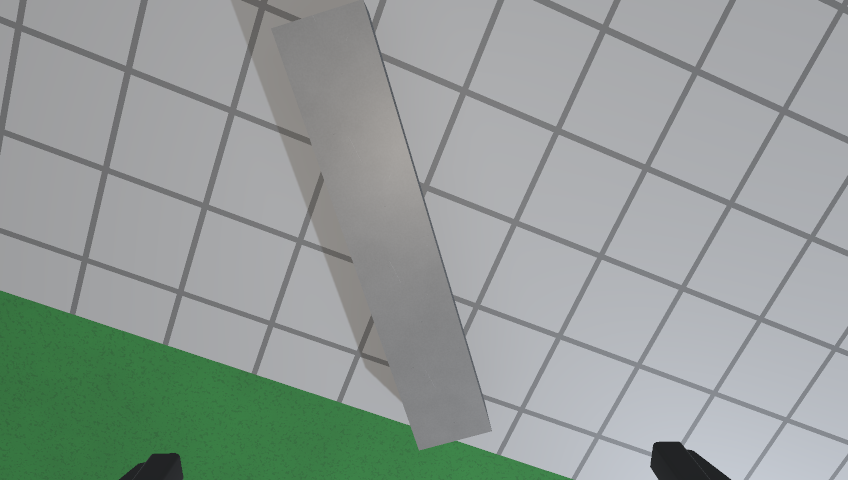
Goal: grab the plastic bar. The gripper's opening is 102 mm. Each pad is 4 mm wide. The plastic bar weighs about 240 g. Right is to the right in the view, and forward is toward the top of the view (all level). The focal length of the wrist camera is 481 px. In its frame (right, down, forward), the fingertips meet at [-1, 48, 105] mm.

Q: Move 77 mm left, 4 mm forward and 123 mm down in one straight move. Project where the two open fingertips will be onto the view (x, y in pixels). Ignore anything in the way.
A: [134, 267] and [358, 263]

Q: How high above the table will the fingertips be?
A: 41 mm

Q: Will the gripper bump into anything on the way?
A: No.
